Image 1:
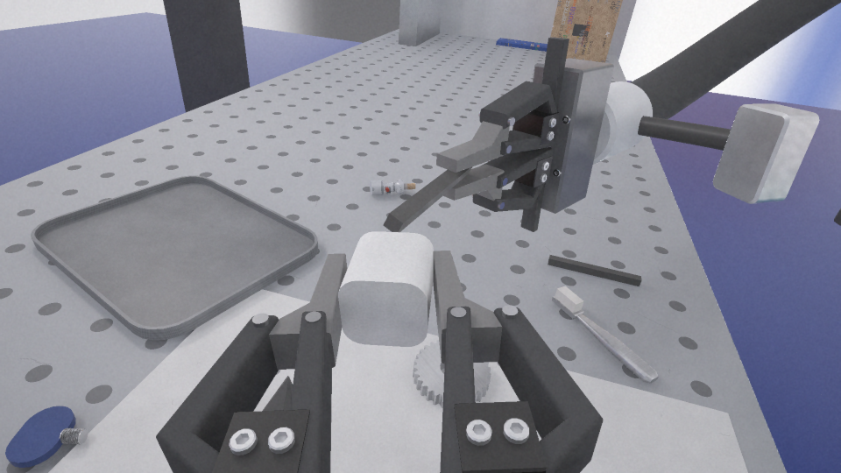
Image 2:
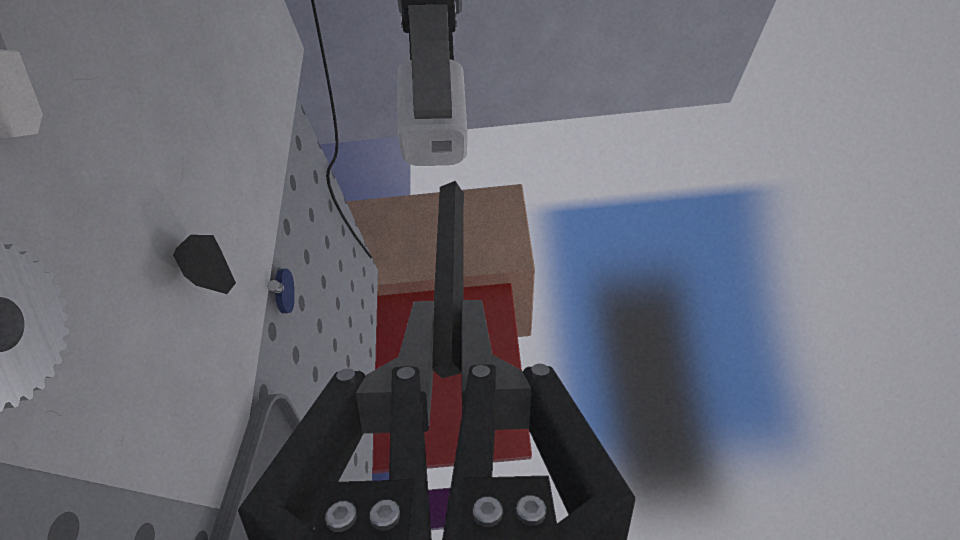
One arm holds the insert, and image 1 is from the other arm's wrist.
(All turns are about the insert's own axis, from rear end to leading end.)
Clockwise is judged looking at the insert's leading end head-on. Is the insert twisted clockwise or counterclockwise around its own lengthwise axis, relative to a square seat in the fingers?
clockwise
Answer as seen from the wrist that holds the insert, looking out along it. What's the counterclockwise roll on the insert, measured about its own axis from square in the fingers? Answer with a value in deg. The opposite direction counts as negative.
+26.1
